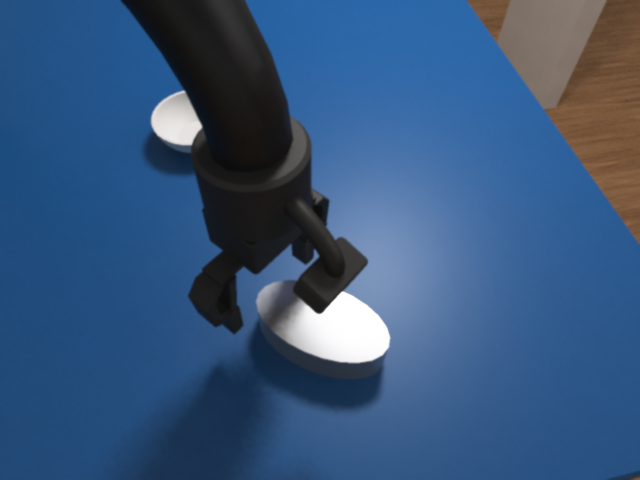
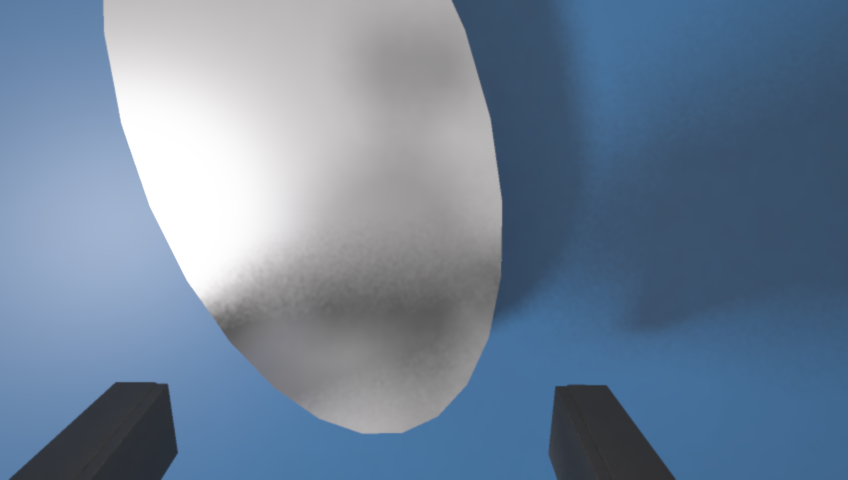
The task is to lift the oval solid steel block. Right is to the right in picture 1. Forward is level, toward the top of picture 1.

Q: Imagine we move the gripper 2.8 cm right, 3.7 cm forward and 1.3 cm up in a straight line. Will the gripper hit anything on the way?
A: No.
